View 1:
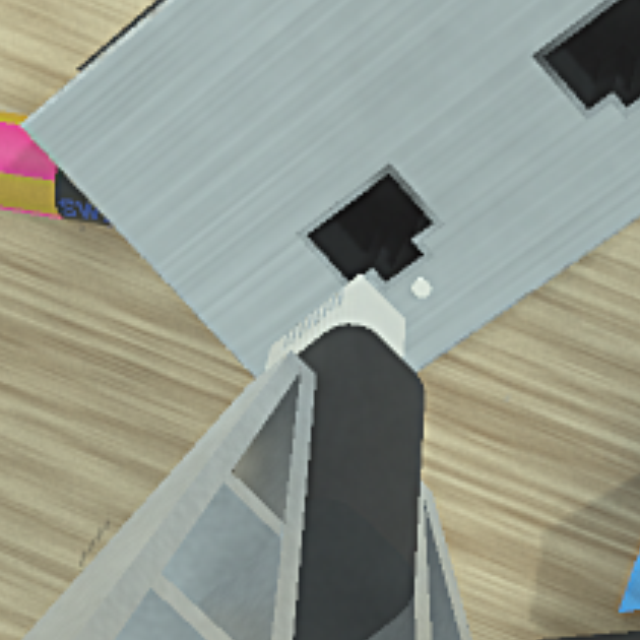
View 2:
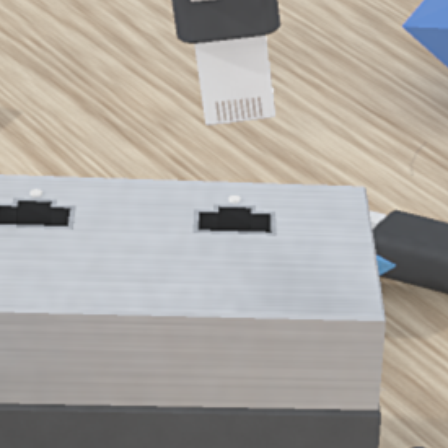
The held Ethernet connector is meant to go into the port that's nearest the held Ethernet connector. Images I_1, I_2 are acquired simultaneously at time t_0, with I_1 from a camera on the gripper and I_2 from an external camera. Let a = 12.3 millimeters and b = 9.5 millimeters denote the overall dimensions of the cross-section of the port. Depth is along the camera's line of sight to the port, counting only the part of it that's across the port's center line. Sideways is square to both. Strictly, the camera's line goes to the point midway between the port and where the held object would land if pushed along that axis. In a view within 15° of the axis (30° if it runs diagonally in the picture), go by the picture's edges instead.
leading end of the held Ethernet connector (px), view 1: (338, 332)
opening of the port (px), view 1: (369, 229)
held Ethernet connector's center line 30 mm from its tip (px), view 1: (308, 504)
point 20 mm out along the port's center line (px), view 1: (322, 320)
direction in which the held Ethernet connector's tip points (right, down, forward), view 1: [-0.03, -0.26, 0.97]
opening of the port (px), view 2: (234, 222)
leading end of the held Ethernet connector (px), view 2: (240, 115)
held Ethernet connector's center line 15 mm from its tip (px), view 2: (229, 30)
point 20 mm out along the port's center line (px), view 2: (239, 114)
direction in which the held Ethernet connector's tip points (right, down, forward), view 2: [0.08, 0.93, 0.37]
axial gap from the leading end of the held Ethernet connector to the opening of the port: 19.0 mm
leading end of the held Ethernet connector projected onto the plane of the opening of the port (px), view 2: (235, 216)
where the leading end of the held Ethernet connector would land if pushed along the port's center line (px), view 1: (381, 244)
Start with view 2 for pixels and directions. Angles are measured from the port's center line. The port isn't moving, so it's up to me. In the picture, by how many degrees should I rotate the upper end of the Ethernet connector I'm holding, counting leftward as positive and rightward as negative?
-10°
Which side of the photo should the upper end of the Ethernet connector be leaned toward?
The right.
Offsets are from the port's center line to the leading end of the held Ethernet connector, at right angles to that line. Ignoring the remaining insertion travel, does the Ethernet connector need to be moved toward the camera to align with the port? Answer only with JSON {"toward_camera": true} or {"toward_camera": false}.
{"toward_camera": true}
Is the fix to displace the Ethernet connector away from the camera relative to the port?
No
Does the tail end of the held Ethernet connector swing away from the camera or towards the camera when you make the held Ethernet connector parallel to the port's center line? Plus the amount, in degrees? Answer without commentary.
towards, 3°
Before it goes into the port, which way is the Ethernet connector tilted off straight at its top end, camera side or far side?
Far side
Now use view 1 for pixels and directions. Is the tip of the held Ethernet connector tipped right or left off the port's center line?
left
